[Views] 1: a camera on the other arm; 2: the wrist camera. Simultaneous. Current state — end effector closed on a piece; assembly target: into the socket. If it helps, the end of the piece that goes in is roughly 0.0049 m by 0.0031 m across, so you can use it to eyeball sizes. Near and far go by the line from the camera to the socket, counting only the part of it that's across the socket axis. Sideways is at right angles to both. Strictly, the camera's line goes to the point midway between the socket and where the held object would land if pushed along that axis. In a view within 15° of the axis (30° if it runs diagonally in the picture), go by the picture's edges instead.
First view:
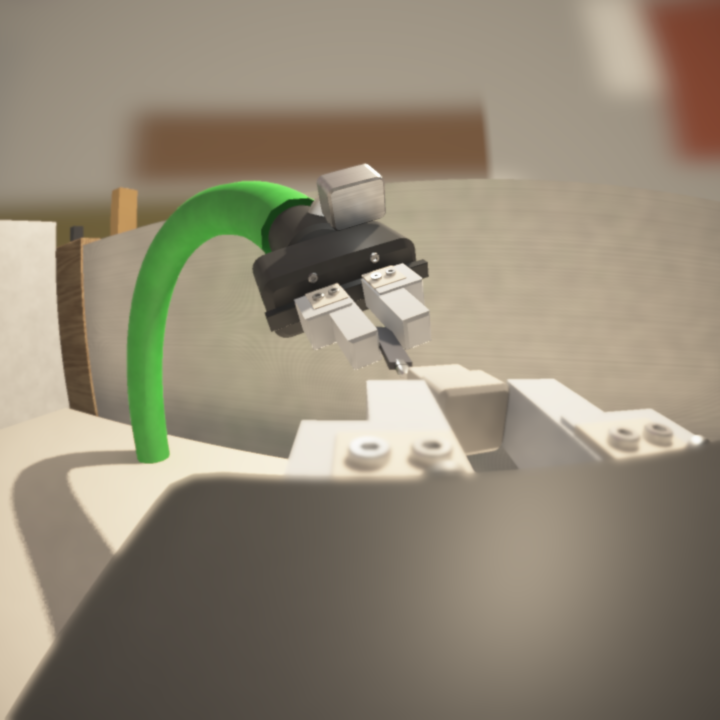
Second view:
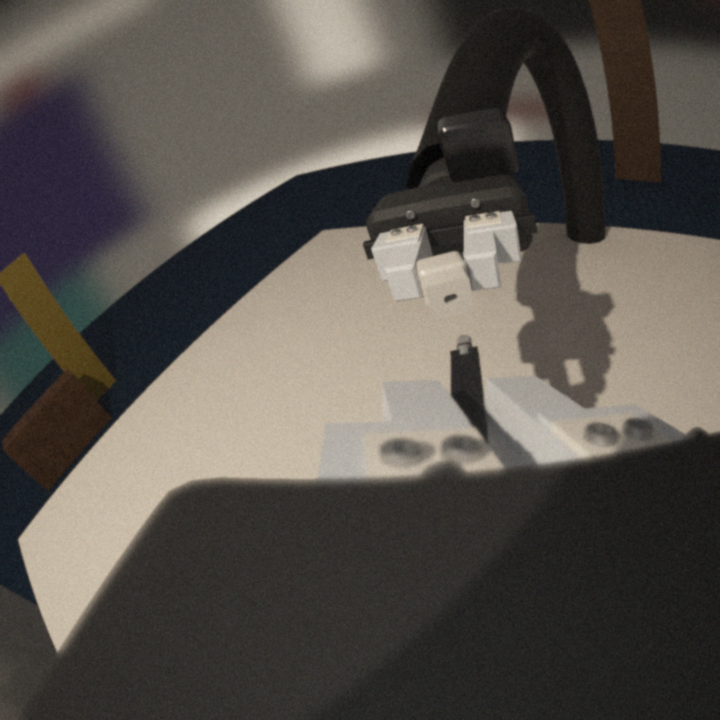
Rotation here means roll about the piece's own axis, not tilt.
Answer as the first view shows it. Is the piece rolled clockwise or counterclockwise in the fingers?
Clockwise

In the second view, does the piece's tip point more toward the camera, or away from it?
Away
